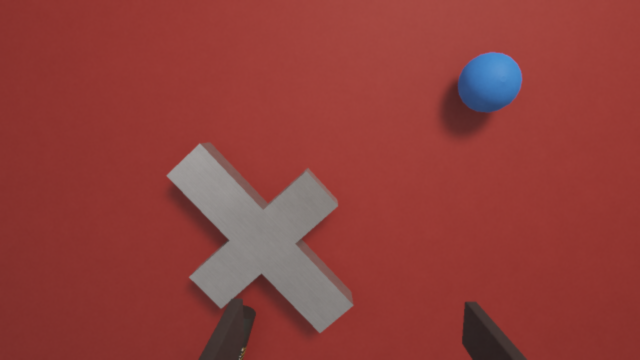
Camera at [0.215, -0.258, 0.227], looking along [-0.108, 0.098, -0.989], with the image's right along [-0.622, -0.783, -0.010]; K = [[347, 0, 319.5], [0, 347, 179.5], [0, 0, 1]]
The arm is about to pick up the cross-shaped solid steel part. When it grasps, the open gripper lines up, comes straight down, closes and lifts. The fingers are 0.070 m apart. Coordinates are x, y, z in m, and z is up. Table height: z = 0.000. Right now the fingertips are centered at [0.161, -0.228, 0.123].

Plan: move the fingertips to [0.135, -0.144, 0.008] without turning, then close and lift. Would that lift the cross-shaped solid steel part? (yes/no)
no
